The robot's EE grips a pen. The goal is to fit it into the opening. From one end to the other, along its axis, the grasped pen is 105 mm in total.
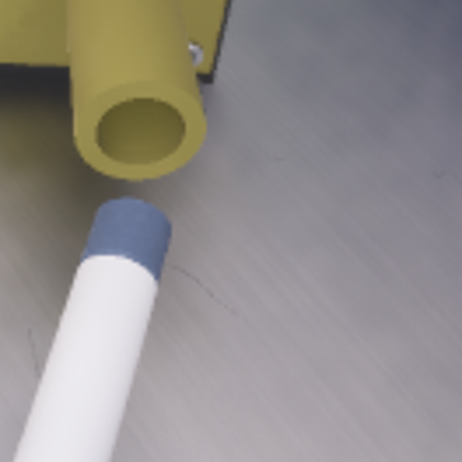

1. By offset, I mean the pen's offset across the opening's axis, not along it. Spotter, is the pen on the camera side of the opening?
Yes

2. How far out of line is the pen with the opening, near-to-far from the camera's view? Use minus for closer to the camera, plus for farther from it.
-4.6 mm

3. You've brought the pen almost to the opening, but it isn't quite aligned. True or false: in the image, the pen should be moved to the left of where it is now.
False

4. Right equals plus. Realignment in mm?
2.3 mm

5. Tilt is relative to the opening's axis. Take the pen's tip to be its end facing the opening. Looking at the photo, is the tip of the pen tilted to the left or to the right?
To the right.

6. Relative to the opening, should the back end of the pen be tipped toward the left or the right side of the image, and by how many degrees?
Toward the right side, 17 degrees
